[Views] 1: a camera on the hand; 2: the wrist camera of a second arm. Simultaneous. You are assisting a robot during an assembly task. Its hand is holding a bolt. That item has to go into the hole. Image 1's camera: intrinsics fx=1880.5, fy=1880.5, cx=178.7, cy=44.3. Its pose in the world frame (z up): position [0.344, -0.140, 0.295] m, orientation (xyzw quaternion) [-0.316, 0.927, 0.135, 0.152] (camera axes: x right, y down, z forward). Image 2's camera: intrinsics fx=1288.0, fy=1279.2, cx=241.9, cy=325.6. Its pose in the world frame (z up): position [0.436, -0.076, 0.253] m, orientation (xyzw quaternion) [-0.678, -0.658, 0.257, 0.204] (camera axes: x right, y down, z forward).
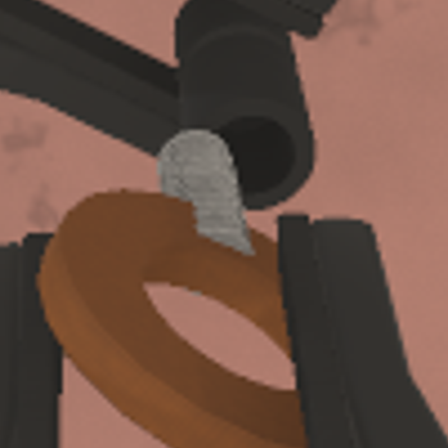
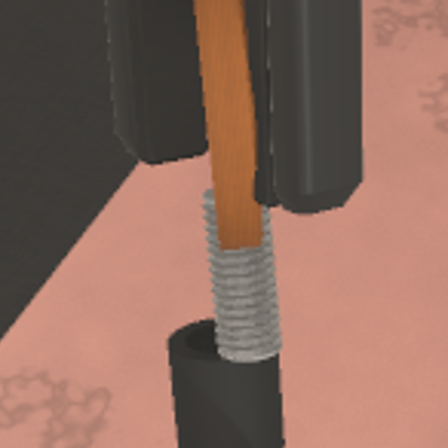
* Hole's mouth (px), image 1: (251, 155)
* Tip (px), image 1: (194, 161)
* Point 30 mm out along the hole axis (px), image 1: (289, 386)
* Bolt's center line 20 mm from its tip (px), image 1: (220, 305)
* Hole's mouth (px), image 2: (222, 337)
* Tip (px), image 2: (250, 350)
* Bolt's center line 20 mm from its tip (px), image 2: (229, 131)
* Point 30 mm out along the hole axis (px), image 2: (194, 9)
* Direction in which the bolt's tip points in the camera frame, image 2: [0.09, 0.93, 0.36]
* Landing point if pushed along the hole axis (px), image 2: (250, 352)
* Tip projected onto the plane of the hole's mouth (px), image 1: (194, 160)
